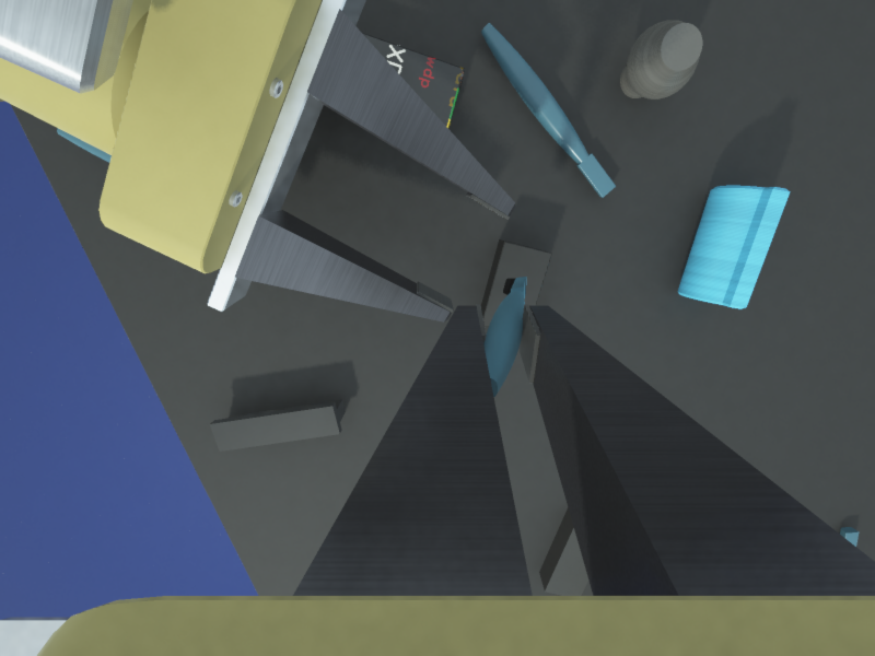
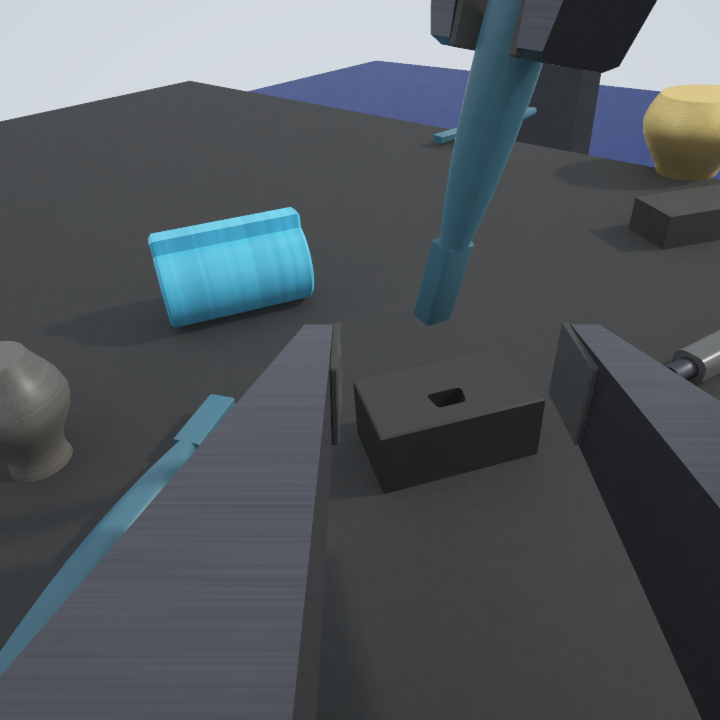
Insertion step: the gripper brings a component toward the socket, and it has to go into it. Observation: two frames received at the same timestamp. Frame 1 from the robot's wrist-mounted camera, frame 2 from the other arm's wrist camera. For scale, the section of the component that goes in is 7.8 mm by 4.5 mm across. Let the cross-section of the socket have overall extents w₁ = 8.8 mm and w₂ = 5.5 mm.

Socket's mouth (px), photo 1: (510, 286)
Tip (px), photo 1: (520, 285)
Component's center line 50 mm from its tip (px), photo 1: (507, 324)
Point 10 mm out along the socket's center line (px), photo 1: (513, 290)
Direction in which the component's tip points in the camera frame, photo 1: [0.25, -0.33, 0.91]
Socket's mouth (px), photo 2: (447, 397)
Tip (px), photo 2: (433, 316)
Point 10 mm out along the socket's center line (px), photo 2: (448, 363)
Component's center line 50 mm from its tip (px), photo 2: (503, 74)
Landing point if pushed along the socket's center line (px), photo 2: (432, 404)
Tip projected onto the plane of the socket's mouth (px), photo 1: (510, 277)

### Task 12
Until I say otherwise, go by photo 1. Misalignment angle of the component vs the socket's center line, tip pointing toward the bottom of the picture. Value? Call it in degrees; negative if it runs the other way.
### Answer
-4

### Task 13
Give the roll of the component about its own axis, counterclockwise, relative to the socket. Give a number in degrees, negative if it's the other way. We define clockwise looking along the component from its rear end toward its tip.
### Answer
14

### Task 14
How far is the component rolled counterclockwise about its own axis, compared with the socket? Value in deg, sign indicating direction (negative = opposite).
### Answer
14

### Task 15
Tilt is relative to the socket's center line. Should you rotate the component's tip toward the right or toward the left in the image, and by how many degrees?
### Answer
Toward the left, 15°

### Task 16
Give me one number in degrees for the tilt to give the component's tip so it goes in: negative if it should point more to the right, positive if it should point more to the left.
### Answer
+15°

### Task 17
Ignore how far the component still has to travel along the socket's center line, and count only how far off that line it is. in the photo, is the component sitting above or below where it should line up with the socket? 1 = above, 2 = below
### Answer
1

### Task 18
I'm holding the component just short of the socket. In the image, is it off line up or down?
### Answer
up
